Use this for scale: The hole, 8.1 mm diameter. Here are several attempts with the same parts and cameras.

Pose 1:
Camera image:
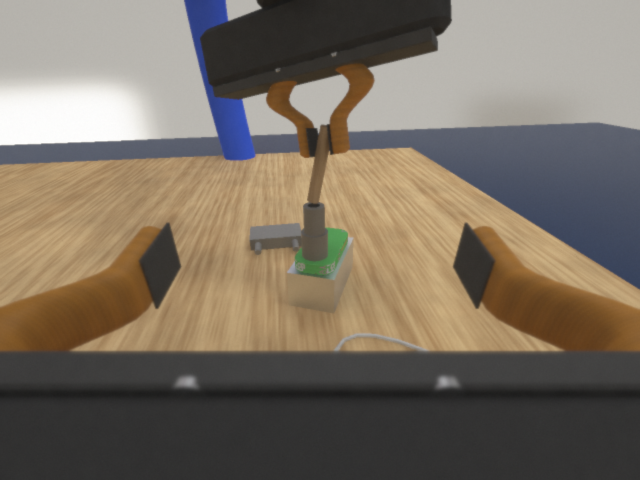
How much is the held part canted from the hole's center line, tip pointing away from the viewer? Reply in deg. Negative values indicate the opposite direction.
3.5
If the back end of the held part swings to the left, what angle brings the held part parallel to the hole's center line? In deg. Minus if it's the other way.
11.2
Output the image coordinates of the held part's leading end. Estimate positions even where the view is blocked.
(313, 200)
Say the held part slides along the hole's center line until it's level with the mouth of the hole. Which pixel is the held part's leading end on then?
(313, 203)
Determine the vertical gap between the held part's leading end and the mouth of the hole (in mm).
2.2

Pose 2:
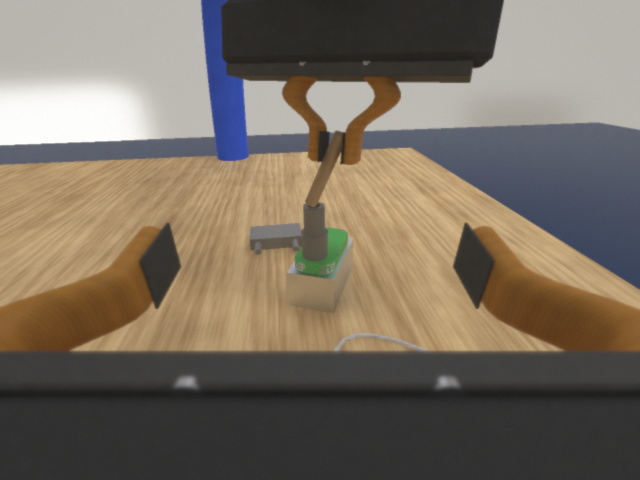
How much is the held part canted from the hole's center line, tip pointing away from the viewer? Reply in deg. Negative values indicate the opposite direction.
11.1
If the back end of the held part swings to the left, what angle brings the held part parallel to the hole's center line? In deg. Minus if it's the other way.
22.1
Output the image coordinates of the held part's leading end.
(310, 203)
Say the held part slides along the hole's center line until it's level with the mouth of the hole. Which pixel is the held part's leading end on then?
(311, 207)
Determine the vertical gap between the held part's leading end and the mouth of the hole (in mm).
3.1

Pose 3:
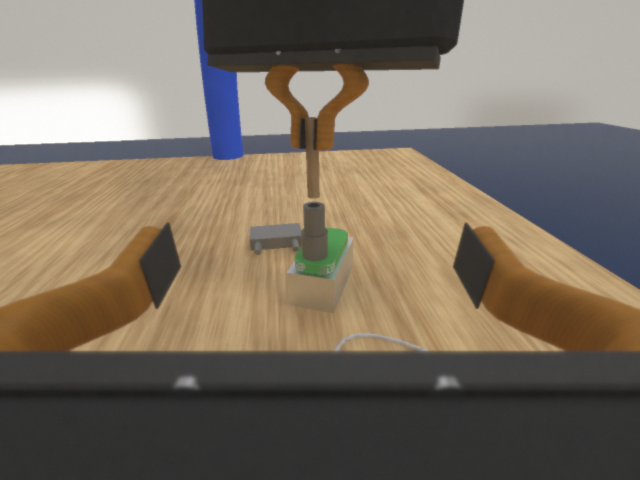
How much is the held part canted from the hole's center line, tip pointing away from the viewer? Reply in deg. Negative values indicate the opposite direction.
0.0
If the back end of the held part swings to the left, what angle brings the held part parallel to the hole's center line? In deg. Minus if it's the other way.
0.0
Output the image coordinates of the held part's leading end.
(313, 196)
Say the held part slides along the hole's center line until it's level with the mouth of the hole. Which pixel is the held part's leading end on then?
(313, 205)
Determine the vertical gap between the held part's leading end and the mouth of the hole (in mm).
6.0

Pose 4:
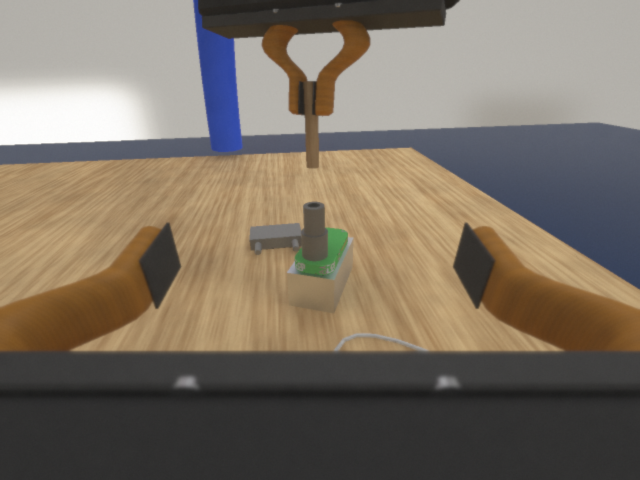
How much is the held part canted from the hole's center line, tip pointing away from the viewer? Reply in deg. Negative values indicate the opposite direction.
0.0
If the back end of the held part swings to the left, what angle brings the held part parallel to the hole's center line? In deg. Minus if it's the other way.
0.0
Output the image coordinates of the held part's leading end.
(312, 166)
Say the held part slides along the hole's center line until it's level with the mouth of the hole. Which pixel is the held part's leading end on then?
(313, 205)
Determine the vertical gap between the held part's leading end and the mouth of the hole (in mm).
25.0

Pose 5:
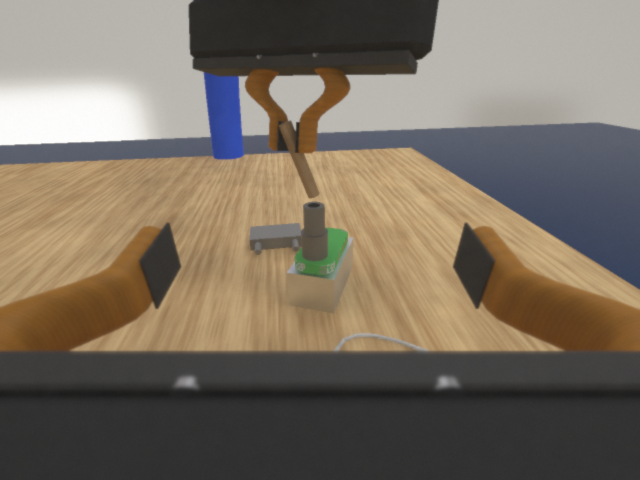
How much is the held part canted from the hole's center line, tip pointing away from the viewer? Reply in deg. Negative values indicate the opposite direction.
2.3
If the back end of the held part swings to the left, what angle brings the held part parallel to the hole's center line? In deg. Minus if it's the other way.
-19.2
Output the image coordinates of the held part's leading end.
(313, 195)
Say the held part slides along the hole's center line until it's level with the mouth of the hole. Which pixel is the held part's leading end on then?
(314, 204)
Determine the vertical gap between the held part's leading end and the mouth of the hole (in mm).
6.2

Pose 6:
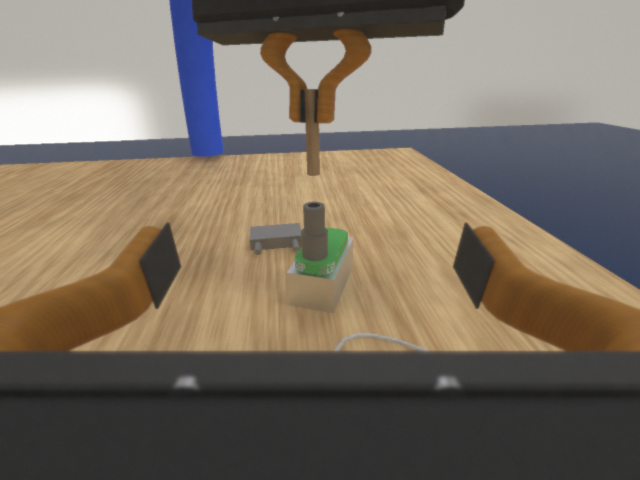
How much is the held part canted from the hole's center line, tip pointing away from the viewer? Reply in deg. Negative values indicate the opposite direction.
0.0
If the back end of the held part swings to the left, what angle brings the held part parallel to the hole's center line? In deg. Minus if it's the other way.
0.0
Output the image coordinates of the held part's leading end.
(313, 174)
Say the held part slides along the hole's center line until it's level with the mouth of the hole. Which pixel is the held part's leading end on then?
(314, 206)
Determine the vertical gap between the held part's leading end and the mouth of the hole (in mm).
21.2

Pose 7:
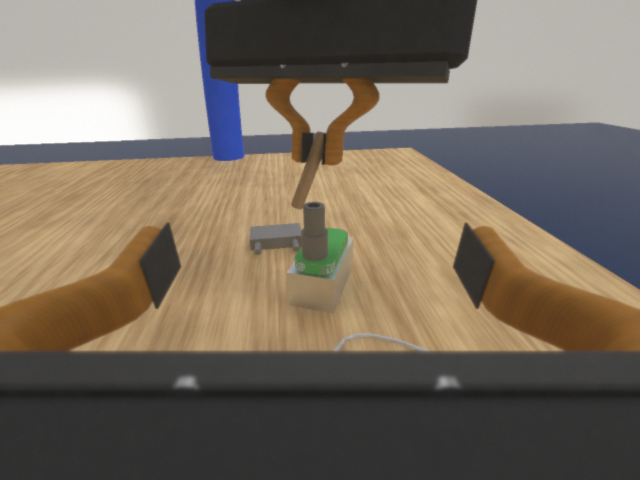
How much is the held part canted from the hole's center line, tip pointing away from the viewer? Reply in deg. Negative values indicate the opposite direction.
5.4
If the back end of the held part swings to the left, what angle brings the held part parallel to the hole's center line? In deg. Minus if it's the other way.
20.9
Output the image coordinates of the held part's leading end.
(296, 206)
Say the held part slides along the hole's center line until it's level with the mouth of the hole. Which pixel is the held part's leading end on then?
(297, 208)
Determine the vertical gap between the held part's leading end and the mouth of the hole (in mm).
1.6

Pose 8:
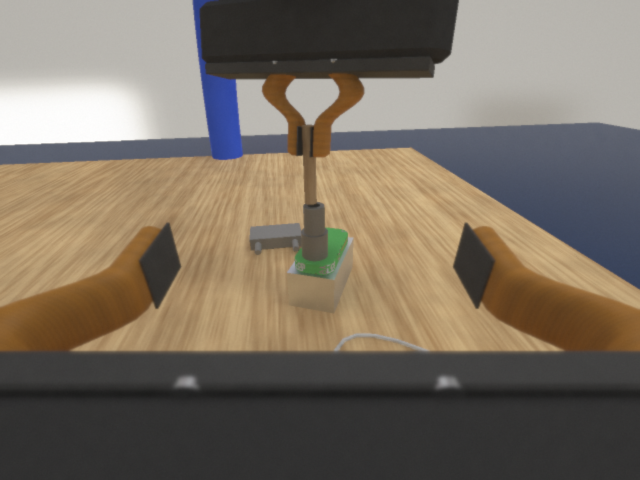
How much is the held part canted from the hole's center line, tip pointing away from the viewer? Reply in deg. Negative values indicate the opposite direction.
0.0
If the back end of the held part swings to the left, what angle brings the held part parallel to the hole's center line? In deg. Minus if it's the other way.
0.0
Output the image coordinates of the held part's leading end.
(310, 202)
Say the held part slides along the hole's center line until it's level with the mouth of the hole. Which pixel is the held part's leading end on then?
(310, 204)
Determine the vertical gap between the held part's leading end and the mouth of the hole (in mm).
1.7
